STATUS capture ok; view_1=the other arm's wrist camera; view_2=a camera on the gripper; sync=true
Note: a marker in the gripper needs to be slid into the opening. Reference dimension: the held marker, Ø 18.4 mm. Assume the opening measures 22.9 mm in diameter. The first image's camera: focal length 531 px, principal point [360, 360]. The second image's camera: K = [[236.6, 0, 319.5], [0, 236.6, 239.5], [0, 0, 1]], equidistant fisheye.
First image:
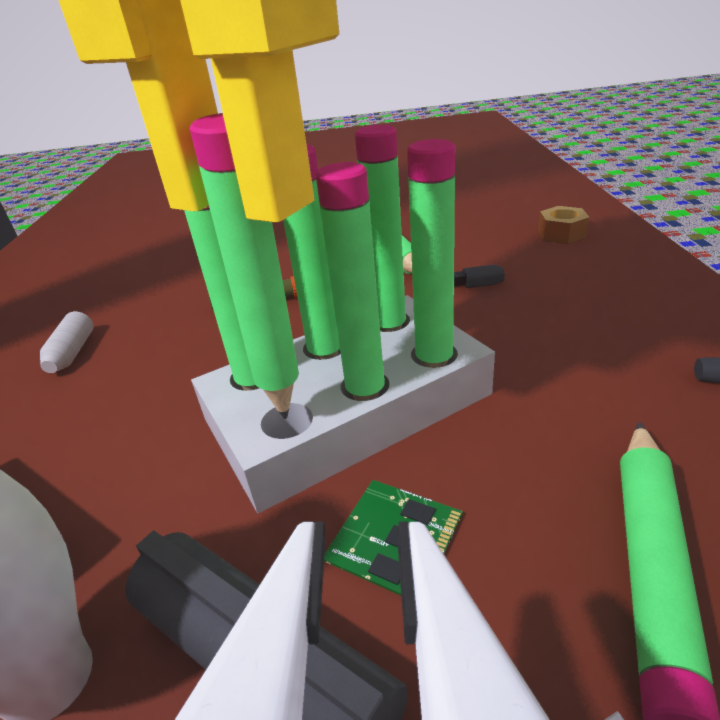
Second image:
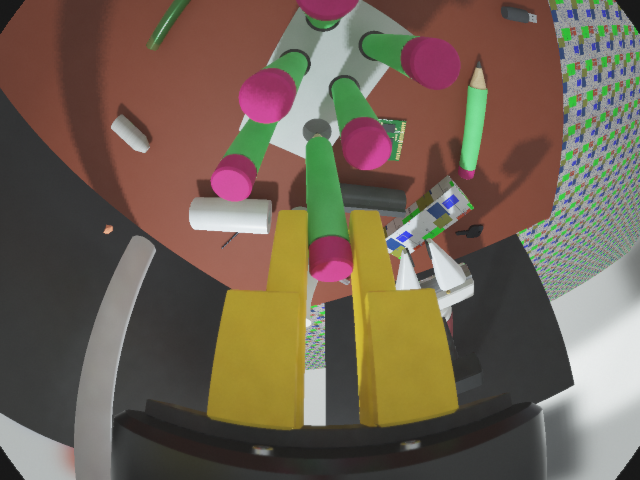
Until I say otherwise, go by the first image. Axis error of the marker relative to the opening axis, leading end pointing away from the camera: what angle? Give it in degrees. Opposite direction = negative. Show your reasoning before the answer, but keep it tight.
Leading end at [285, 417]
50 mm back along its center line: [264, 323]
If it were straight, that would be at [262, 318]
The difference has a component of 4.6 px toward the camera
At about 1.33 px/mm, that's 4.6 / 1.33 = 3.5 mm
Its rear end leans asin(3.5 / 50) = 4° that way, so its leading end points away from the camera
Answer: 4

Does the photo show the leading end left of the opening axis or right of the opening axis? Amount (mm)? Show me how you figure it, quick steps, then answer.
Leading end at [285, 417], opening at [286, 420]
Gap along the axis ≈ 2.1 mm
Pushed straight in, it lands at [286, 421]
Its miss has a component of 0.8 px left
Scale that way ≈ 2.33 px/mm
Offset = 0.8 / 2.33 = 0.3 mm
Answer: 0.3 mm left

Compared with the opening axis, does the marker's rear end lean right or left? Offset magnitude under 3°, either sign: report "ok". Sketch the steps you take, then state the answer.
Leading end at [285, 417]
50 mm back along its center line: [264, 323]
If it were straight, that would be at [262, 318]
The difference has a component of 1.7 px right
At about 2.7 px/mm, that's 1.7 / 2.7 = 0.6 mm
Its rear end leans asin(0.6 / 50) = 1° that way, so its leading end points left
Answer: ok
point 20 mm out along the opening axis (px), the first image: [278, 384]
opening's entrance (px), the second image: [317, 131]
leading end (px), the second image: [317, 133]
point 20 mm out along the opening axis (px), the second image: [316, 142]
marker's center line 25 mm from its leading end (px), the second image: [318, 148]
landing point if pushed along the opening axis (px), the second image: [317, 132]
